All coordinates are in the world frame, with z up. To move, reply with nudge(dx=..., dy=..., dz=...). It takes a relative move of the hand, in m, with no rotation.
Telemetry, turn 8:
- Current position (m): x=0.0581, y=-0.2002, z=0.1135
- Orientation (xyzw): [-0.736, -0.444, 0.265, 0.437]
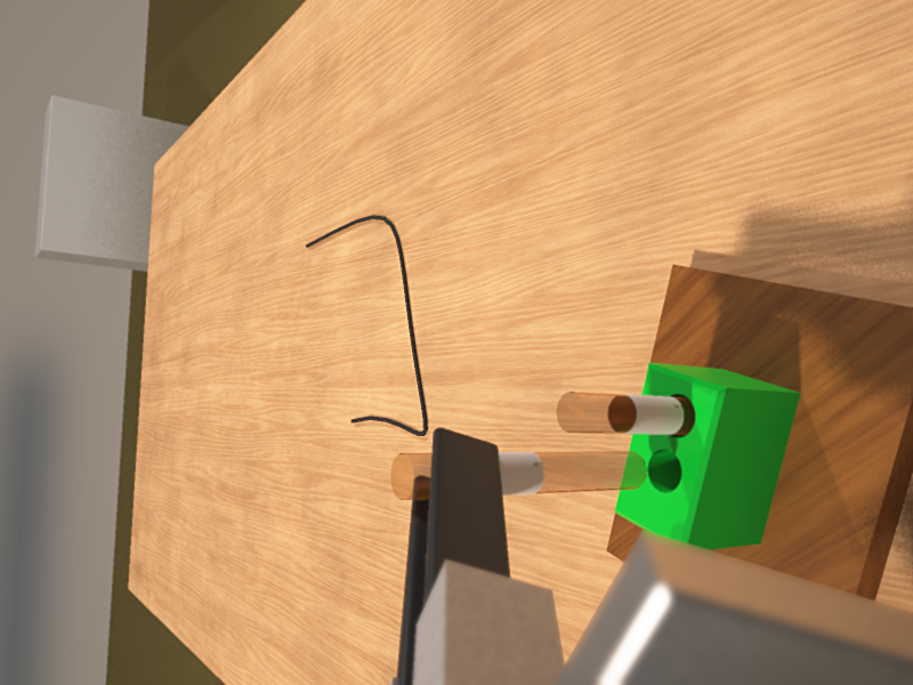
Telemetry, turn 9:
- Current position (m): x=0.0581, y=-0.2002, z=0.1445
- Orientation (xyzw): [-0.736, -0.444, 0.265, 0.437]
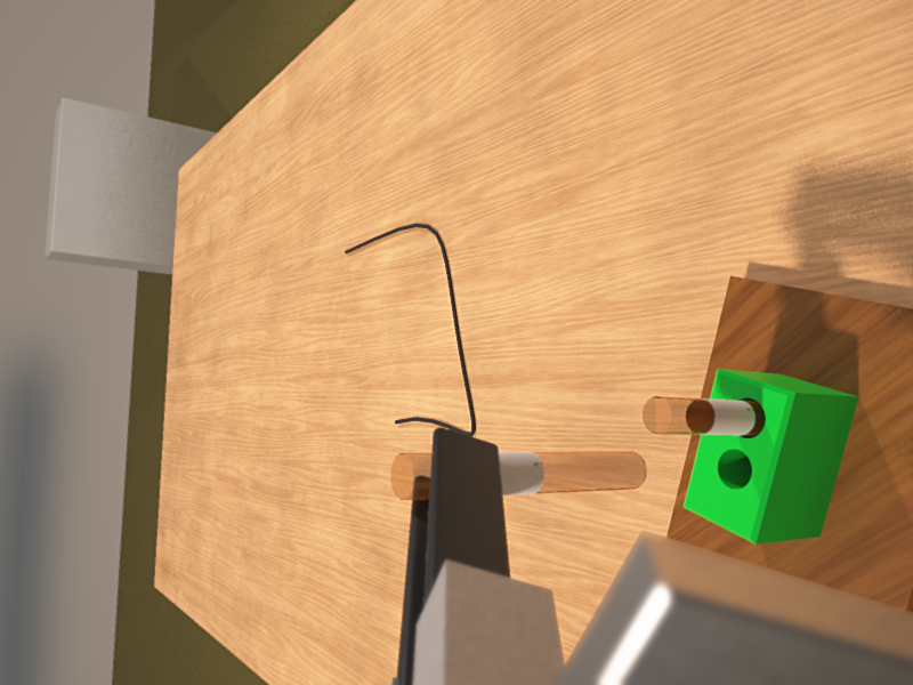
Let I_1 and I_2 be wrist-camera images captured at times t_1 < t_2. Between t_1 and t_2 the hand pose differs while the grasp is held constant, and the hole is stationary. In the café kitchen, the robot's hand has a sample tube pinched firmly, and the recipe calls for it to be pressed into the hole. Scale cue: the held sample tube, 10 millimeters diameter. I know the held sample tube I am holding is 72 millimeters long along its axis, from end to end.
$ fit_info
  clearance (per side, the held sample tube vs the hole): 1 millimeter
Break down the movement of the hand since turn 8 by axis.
x=0.0000, y=0.0000, z=0.0310
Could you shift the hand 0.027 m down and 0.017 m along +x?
nudge(dx=0.0170, dy=0.0000, dz=-0.0270)
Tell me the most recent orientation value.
[-0.736, -0.444, 0.265, 0.437]
